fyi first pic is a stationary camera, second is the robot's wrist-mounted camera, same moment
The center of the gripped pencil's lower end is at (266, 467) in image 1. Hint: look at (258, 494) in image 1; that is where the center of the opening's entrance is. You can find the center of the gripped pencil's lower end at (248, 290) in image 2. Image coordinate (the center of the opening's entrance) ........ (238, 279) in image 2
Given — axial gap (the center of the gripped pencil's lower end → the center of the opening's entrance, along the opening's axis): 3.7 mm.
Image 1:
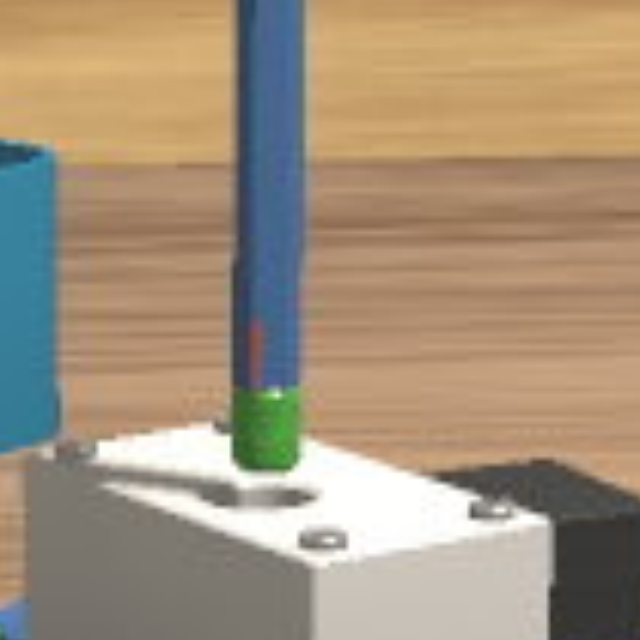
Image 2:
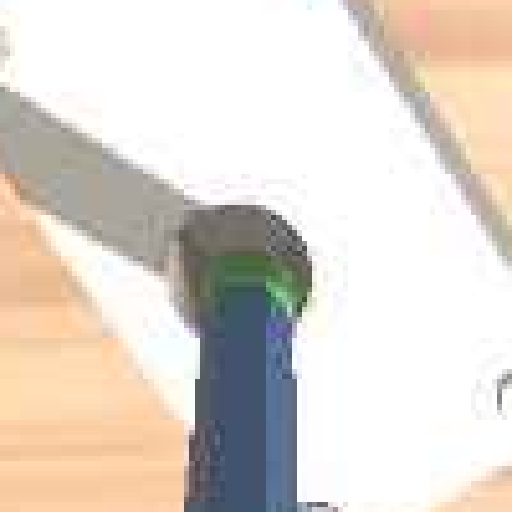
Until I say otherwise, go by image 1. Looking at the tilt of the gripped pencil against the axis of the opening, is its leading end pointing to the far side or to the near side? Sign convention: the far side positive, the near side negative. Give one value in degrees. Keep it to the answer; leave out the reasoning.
0
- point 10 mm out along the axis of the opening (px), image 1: (259, 422)
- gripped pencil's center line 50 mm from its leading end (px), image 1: (269, 100)
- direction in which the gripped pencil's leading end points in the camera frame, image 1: [0.04, 0.94, 0.33]
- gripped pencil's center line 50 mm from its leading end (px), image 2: (243, 462)
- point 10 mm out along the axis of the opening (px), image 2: (237, 307)
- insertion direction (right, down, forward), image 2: [-0.01, -0.50, 0.87]
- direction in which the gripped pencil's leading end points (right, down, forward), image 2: [-0.01, -0.51, 0.86]
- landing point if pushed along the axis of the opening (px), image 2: (248, 279)
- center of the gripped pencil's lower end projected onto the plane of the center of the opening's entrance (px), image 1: (266, 494)
